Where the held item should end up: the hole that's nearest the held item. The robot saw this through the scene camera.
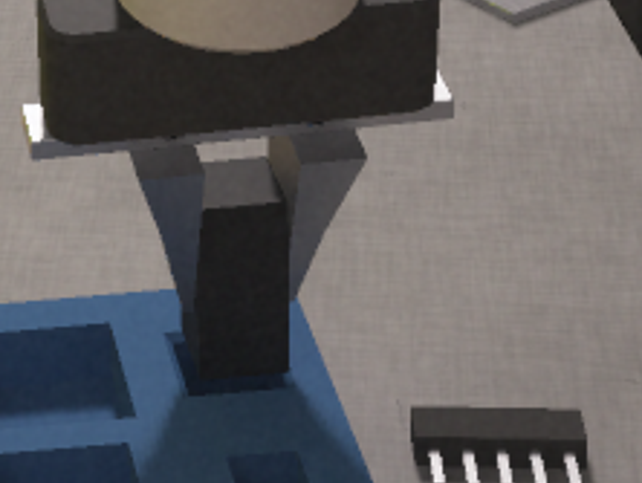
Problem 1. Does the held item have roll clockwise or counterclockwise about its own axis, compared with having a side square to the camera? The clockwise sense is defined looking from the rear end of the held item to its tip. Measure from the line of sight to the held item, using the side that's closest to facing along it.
counterclockwise
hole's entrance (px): [228, 359]
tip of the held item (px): [234, 351]
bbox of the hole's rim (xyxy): [171, 328, 287, 392]
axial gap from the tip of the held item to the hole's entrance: 2.0 mm
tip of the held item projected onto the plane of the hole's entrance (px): [235, 358]
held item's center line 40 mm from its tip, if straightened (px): [231, 216]
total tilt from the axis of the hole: 0°
